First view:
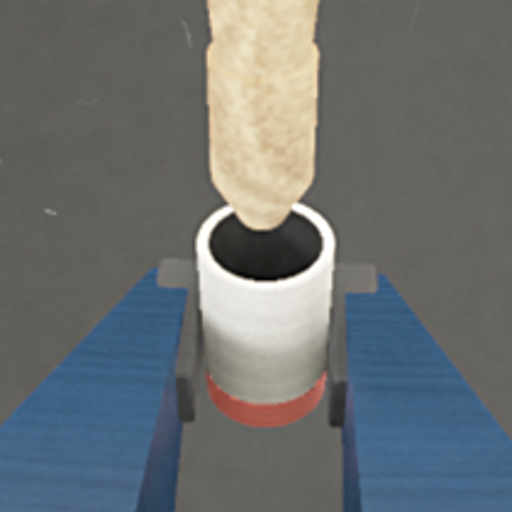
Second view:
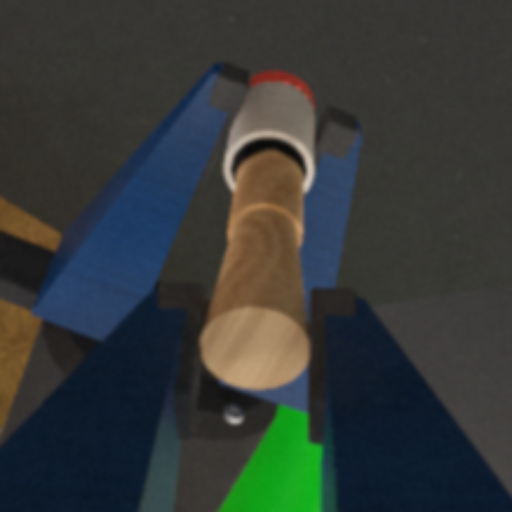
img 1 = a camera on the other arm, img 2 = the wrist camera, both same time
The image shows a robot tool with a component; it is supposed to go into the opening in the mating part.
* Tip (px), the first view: [262, 215]
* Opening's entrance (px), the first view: [265, 241]
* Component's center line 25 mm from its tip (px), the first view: [262, 50]
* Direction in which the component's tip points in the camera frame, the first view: [-0.03, 0.78, 0.63]
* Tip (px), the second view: [271, 163]
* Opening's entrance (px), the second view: [268, 170]
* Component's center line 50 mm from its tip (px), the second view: [256, 329]
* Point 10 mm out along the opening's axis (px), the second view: [266, 197]
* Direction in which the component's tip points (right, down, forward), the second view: [0.03, -0.53, 0.84]
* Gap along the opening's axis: 2.1 mm
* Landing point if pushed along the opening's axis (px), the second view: [272, 157]
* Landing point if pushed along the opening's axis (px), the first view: [262, 227]
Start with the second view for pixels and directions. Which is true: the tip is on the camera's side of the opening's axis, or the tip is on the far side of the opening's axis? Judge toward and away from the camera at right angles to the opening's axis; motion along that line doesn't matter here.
Camera's side
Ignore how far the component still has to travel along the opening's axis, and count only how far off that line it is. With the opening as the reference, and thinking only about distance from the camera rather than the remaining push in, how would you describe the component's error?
Closer to the camera than the target
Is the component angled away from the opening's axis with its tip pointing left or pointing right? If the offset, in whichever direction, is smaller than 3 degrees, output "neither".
neither
